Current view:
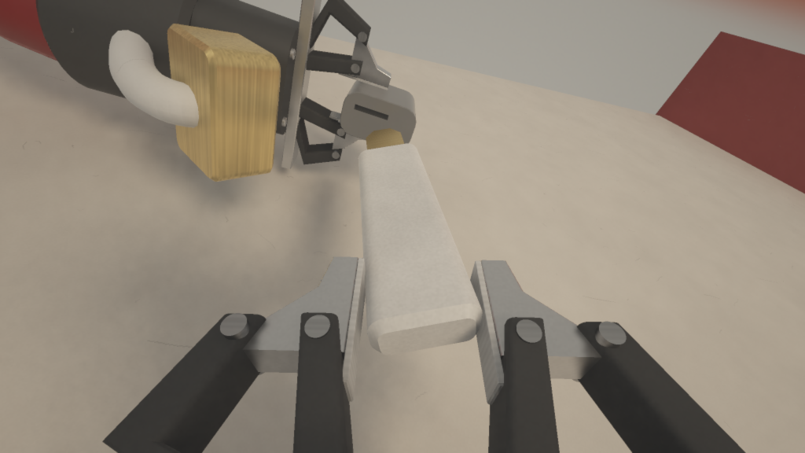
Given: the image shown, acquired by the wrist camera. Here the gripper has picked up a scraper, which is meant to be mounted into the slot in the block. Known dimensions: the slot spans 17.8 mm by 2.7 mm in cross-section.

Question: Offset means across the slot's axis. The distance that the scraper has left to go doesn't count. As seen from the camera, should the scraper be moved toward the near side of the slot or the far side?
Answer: near

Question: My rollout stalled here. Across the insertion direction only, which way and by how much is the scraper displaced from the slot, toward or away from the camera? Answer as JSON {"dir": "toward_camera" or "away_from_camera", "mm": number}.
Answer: {"dir": "away_from_camera", "mm": 3}

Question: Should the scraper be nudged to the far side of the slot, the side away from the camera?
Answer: No

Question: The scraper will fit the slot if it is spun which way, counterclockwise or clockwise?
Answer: clockwise

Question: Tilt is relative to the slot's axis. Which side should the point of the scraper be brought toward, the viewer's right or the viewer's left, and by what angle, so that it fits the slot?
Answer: The viewer's right, 8°

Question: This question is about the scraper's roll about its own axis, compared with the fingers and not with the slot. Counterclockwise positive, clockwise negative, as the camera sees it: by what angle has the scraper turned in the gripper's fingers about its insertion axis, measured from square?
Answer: 8°

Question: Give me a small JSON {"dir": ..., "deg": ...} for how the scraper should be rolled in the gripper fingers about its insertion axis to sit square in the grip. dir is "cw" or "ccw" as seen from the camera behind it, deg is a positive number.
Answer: {"dir": "cw", "deg": 8}

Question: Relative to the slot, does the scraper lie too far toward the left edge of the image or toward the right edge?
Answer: It lies too far toward the right edge.
